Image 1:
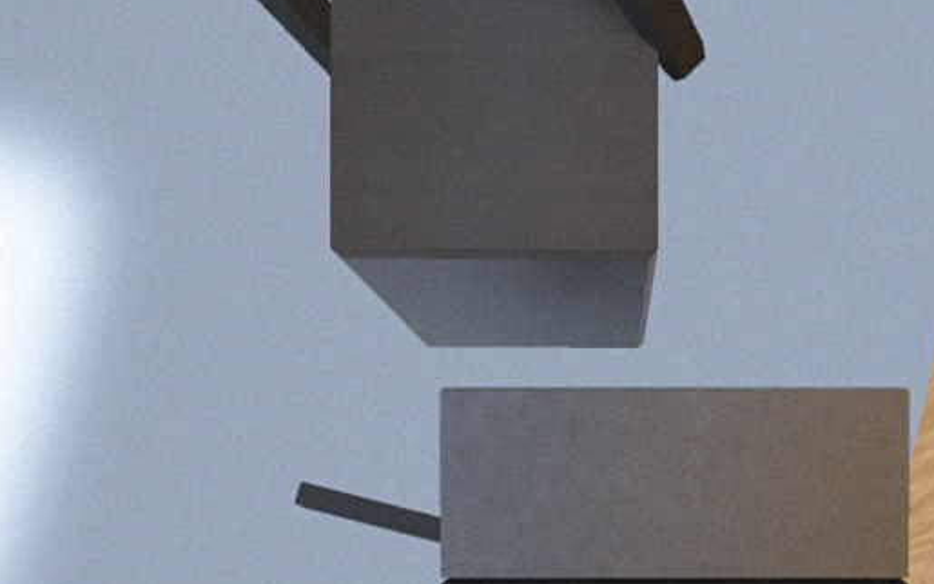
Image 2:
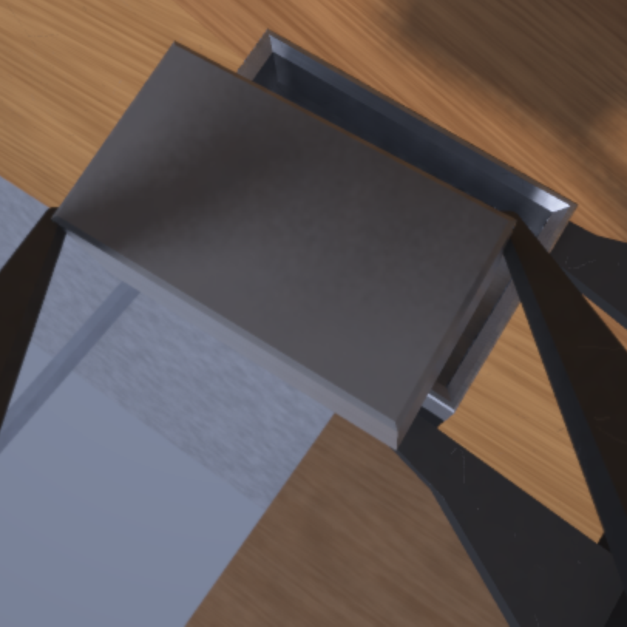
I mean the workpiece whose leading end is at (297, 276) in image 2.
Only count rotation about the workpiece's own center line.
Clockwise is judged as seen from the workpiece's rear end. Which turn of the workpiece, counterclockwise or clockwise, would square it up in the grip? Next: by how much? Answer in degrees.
counterclockwise, 31°
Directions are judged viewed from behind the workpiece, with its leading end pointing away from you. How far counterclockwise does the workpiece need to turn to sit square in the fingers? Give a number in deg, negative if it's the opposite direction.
31
